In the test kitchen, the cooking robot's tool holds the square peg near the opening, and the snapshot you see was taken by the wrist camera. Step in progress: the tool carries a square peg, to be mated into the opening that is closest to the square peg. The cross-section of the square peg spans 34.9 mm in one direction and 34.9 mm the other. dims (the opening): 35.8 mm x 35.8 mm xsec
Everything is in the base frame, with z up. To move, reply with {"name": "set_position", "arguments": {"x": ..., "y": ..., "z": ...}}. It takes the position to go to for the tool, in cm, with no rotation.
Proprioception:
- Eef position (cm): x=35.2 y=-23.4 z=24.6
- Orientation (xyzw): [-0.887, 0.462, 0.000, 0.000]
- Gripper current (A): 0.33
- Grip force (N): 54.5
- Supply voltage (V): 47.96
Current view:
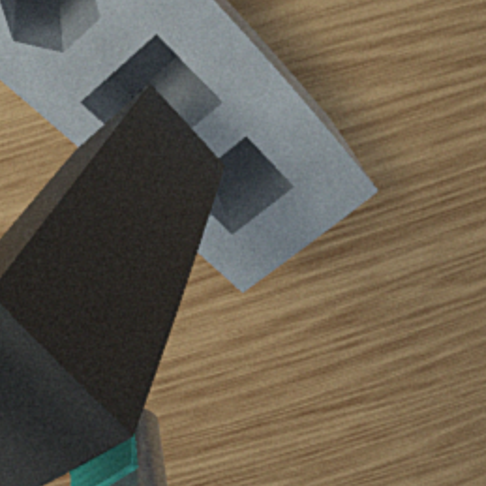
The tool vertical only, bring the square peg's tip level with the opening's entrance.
{"name": "set_position", "arguments": {"x": 35.2, "y": -23.4, "z": 21.8}}
